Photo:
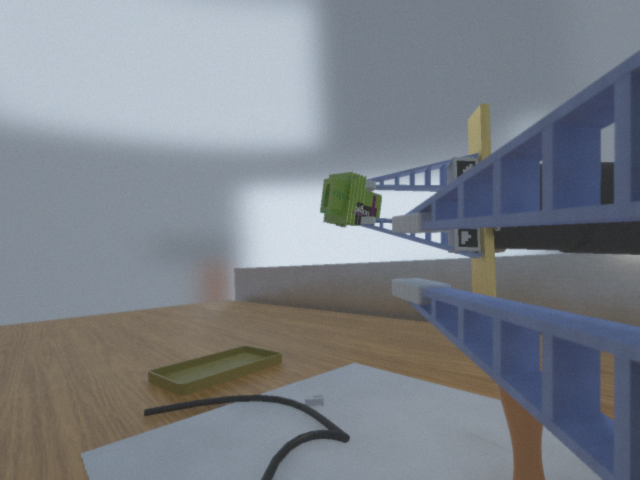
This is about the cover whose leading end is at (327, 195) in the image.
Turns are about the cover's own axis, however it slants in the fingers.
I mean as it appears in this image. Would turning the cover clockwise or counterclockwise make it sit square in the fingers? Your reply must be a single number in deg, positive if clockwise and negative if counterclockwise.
-9

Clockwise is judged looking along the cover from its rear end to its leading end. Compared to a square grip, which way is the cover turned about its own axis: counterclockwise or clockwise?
counterclockwise
